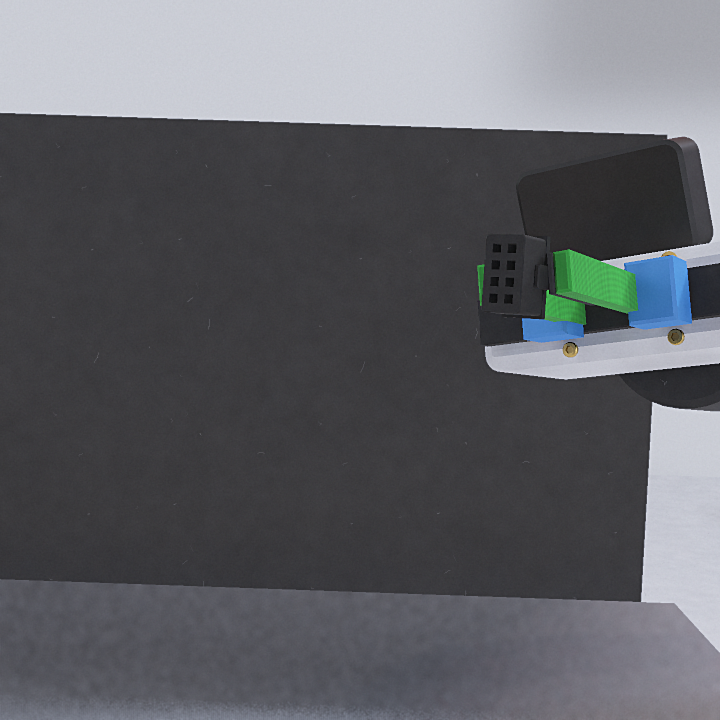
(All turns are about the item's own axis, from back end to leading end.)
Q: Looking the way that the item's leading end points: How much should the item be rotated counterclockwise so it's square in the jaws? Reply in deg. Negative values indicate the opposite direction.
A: -10.5

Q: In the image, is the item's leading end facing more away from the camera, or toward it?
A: toward

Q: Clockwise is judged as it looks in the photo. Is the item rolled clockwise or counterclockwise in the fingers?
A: clockwise
